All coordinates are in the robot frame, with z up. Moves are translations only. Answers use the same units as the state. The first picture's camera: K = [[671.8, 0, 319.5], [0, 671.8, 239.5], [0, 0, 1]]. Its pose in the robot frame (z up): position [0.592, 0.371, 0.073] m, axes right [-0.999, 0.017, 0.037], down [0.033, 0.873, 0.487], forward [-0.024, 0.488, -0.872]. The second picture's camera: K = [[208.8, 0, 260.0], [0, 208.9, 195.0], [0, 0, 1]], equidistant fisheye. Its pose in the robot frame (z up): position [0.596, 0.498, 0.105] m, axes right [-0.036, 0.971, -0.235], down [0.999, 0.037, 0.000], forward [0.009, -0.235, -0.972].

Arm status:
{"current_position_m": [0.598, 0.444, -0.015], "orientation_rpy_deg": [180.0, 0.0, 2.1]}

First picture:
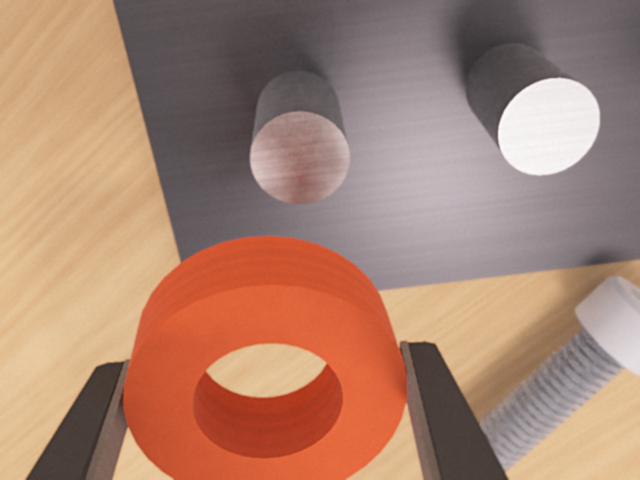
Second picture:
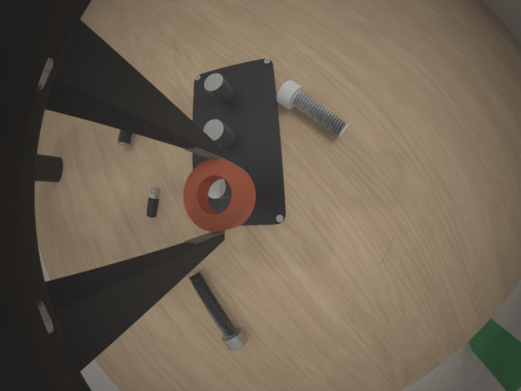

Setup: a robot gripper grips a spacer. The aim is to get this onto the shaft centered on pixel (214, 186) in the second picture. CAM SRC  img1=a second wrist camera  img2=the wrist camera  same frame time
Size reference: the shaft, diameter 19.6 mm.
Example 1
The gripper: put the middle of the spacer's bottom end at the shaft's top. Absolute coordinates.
[0.591, 0.422, -0.046]
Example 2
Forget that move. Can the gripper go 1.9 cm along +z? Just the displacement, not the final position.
[0.000, 0.000, 0.019]
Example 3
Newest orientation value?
[180.0, 0.0, 2.1]
